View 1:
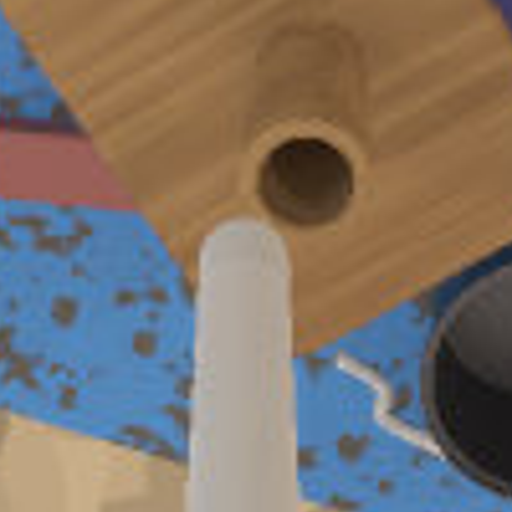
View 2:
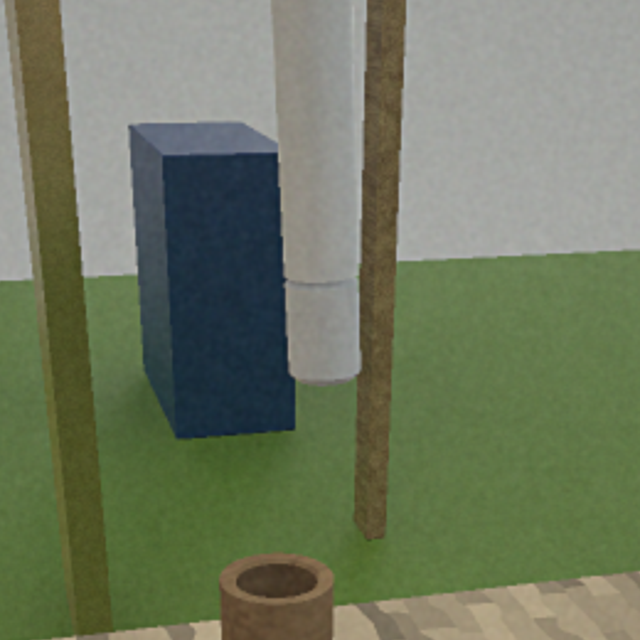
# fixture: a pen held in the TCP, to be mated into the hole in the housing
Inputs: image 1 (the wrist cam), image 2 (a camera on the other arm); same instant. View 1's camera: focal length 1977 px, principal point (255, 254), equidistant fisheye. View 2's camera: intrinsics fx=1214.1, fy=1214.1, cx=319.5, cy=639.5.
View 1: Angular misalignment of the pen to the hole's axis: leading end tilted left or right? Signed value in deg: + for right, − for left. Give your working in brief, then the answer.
Leading end at (244, 255)
30 mm back along its center line: (243, 383)
If it were straight, that would be at (229, 376)
The difference has a component of 14.2 px right
At about 10.79 px/mm, that's 14.2 / 10.79 = 1.3 mm
Its back end leans asin(1.3 / 30) = 2° that way, so its leading end points left
Answer: -2
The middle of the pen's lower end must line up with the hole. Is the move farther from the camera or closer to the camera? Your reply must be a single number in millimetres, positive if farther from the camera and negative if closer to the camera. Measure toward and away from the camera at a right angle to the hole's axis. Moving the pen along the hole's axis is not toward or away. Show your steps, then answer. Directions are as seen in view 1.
View 1: leading end at (244, 255), hole at (306, 184)
View 2: leading end at (325, 377), hole at (276, 577)
Let g be the gap along the axis, d the offset away from view 1's camera, and s the offset to the right in view 1
s ≈ -6.4 mm
In view 1 it looks 7.8 mm out along the axis: 0.34 g + 0.94 d + 0.04 s = 7.8
In view 2 it looks 26.1 mm out along the axis: 0.9 g + 0.44 d - 0.04 s = 26.1
Solving: g = 29.8 mm, d = -2.2 mm
Answer: 2.2
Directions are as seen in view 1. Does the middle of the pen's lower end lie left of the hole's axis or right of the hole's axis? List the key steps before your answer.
Leading end at (244, 255), hole at (306, 184)
Gap along the axis ≈ 29.9 mm
Pushed straight in, it lands at (255, 162)
Its miss has a component of 52.6 px left
Scale that way ≈ 8.27 px/mm
Offset = 52.6 / 8.27 = 6.4 mm
Answer: left
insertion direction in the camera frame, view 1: [0.04, -0.37, 0.93]
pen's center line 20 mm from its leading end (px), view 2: (319, 218)
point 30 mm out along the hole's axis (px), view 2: (274, 373)
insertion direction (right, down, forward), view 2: [-0.01, 0.87, 0.49]
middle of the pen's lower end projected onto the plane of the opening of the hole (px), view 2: (322, 582)
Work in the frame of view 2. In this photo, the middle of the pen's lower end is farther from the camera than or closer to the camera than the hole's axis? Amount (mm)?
1.5 mm closer
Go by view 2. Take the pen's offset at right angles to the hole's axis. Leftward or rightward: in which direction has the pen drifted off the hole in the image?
Rightward
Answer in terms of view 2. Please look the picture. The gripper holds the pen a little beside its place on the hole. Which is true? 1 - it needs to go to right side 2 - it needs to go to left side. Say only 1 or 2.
2
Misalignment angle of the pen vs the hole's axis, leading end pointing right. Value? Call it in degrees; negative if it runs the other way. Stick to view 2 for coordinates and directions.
3
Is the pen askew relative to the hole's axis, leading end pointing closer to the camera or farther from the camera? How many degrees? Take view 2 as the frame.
1° closer
